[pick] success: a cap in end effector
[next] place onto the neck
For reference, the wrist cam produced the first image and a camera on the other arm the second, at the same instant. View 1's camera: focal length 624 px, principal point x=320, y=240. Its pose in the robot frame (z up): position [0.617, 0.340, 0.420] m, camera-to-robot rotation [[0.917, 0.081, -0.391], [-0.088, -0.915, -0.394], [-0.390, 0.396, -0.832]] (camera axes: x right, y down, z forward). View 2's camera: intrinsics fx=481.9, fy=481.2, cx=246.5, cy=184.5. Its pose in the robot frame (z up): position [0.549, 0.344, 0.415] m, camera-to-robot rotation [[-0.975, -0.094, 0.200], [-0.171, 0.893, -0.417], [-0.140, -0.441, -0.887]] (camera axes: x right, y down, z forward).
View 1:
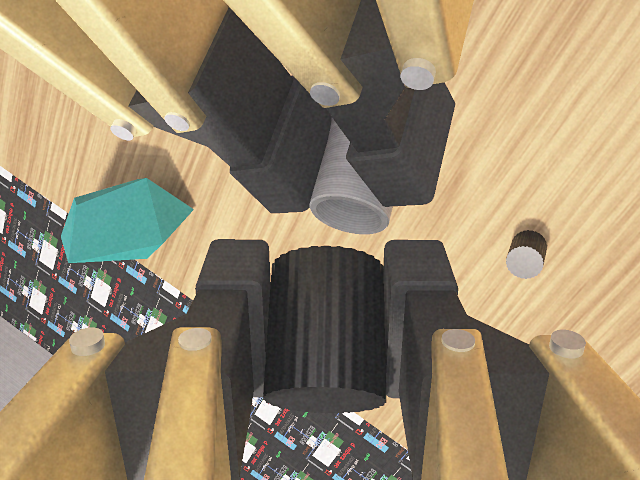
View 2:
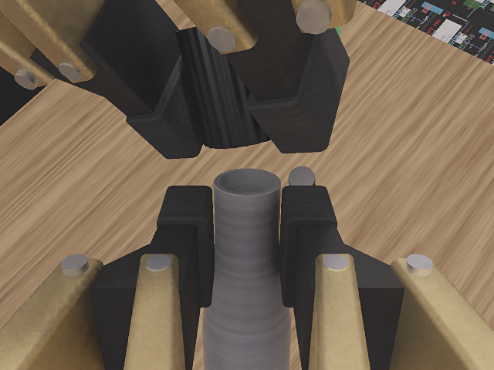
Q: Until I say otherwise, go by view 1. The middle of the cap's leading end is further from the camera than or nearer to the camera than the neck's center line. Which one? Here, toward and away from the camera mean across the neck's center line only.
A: nearer
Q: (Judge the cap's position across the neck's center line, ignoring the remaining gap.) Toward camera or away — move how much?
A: 1 mm away from the camera.
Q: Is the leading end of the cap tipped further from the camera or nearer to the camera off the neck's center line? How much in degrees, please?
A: 4° further
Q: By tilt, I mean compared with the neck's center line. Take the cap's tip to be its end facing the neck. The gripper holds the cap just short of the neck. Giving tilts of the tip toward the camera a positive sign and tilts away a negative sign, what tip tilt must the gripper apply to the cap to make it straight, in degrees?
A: +4°
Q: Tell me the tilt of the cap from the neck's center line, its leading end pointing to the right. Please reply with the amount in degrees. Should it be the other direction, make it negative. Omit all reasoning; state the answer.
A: -12
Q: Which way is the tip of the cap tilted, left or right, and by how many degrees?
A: Left, 12 degrees
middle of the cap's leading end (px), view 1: x=327, y=269
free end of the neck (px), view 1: x=348, y=216
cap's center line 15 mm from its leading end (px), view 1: x=325, y=344
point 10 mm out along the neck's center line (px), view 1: x=337, y=260
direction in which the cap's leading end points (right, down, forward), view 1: [0.03, -0.90, 0.44]
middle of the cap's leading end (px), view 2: x=249, y=133
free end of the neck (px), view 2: x=247, y=180
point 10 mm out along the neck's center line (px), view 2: x=247, y=142
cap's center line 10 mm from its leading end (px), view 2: x=240, y=90
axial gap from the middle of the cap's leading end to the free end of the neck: 13 mm
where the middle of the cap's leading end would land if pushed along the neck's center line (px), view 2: x=249, y=183
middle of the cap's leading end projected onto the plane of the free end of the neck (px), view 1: x=342, y=212
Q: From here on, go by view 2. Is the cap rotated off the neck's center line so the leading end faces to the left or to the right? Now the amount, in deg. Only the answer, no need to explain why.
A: 12° right
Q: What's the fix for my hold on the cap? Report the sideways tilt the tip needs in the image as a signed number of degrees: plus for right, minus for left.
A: -12°
